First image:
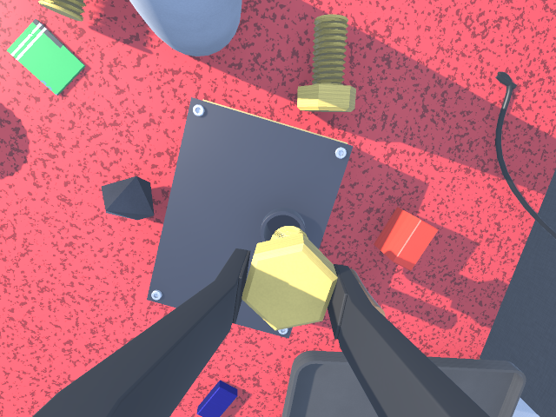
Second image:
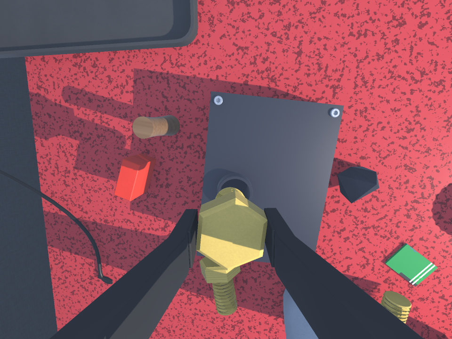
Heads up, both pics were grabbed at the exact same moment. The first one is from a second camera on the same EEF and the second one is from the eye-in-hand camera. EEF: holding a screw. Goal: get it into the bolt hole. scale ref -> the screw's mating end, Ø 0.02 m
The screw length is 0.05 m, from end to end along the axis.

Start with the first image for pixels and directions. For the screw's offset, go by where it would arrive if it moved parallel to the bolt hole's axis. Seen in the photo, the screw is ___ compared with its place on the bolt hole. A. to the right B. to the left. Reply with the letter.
A
